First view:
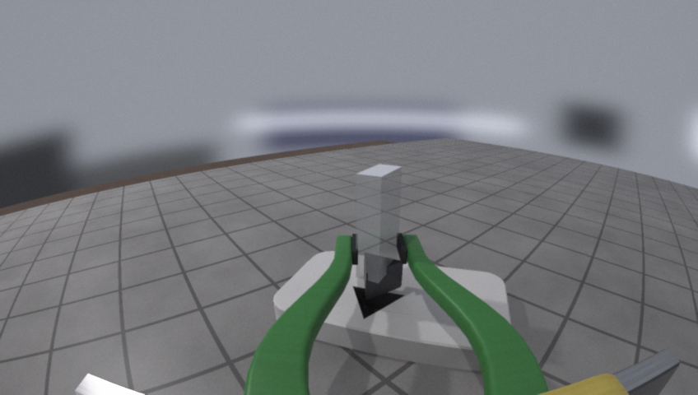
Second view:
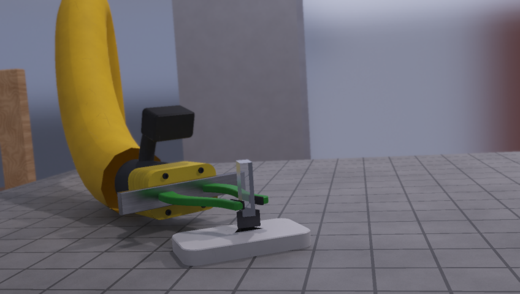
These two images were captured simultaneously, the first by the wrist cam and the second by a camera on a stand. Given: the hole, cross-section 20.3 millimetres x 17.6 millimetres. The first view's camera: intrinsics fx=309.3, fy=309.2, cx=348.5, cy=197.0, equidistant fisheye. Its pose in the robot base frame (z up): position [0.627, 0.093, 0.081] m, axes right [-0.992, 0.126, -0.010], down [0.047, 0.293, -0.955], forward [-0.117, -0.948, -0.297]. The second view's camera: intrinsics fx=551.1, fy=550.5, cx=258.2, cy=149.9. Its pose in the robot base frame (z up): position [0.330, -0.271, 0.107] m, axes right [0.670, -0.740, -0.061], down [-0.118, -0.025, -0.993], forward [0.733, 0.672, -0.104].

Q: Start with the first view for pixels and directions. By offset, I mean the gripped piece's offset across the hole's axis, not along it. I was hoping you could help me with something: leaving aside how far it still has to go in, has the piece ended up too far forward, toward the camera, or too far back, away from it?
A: back
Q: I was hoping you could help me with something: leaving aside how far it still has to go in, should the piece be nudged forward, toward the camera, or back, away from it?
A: forward
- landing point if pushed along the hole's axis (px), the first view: (376, 294)
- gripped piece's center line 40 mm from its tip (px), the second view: (244, 170)
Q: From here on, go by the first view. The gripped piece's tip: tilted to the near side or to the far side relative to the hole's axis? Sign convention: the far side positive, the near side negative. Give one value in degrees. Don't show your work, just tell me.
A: 0
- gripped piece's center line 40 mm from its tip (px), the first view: (379, 188)
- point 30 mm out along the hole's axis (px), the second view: (243, 187)
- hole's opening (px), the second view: (246, 228)
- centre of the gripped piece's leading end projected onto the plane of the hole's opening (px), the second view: (248, 229)
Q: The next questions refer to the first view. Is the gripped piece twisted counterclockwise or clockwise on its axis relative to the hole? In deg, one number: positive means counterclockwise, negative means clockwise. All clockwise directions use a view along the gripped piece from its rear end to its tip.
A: -9
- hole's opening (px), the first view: (374, 299)
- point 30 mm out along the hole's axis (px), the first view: (376, 227)
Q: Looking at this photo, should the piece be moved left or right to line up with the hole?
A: It should be moved left.
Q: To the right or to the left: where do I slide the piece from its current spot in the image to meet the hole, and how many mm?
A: To the left, 1 mm
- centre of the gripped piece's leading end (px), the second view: (248, 225)
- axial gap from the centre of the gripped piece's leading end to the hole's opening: 3 mm
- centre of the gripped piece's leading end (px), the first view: (377, 288)
